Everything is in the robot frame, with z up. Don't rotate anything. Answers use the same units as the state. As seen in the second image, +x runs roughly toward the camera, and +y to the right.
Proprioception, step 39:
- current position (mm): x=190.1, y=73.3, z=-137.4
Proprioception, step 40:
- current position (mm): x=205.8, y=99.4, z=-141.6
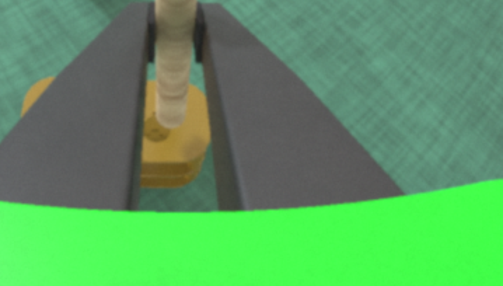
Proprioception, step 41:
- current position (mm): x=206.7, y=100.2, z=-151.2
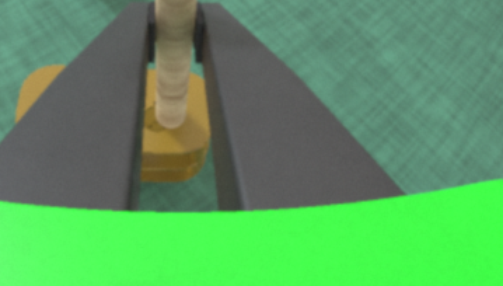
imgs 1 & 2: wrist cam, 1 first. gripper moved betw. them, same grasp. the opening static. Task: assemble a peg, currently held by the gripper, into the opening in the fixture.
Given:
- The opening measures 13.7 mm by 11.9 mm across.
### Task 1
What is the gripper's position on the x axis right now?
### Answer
206.7 mm

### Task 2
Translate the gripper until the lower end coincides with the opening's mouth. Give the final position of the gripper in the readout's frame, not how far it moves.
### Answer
x=208.4, y=94.9, z=-151.5
